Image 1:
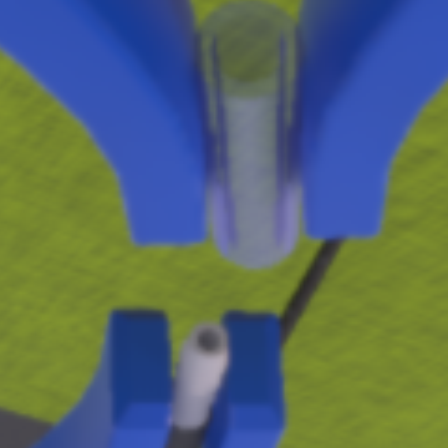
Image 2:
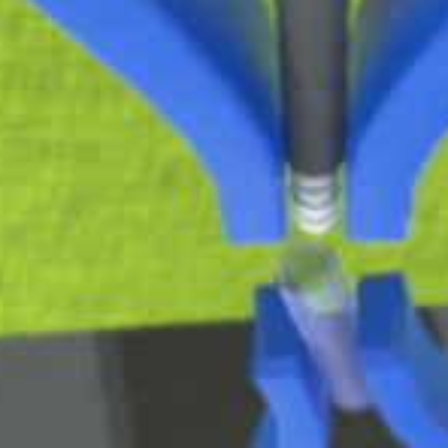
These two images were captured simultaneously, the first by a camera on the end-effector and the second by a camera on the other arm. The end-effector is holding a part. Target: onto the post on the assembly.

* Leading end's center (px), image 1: [255, 228]
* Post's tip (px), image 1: [209, 339]
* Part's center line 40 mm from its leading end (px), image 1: [248, 58]
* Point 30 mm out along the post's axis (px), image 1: [251, 209]
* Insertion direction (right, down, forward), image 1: [-0.15, 0.49, 0.86]
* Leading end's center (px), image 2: [304, 266]
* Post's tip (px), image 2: [315, 216]
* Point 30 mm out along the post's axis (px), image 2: [317, 292]
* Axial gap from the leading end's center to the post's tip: 23.3 mm
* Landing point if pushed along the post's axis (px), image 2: [302, 204]
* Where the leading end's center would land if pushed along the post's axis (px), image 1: [222, 327]
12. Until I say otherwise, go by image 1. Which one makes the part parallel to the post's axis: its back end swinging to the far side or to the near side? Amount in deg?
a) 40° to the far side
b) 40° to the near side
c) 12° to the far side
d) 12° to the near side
c
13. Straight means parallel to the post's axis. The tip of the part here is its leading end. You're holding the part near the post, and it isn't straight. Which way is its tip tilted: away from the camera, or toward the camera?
away
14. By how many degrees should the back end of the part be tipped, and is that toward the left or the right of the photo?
7°, toward the right.
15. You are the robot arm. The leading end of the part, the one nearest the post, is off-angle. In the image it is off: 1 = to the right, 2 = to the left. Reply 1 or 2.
1
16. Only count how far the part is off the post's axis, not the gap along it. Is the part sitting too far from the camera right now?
Yes
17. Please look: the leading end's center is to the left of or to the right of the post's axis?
Right
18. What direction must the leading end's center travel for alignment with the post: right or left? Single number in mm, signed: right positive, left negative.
-1.1
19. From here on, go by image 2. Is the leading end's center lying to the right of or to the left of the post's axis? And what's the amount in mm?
Left, 1.6 mm
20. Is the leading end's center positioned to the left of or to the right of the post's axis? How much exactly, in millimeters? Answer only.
Left, 1.6 mm
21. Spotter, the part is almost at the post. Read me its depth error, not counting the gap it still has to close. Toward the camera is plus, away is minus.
-1.6 mm
